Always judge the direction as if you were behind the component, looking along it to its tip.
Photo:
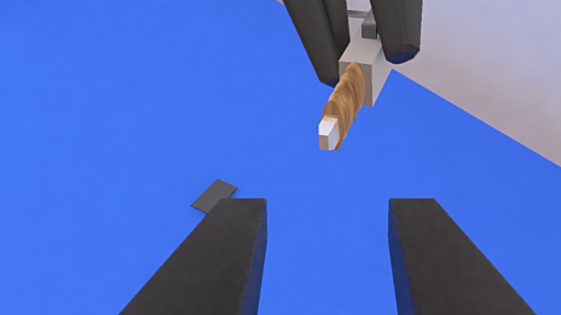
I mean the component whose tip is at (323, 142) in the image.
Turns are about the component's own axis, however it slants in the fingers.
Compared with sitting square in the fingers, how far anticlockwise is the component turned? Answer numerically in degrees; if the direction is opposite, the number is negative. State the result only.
29
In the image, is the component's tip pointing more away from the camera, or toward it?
toward
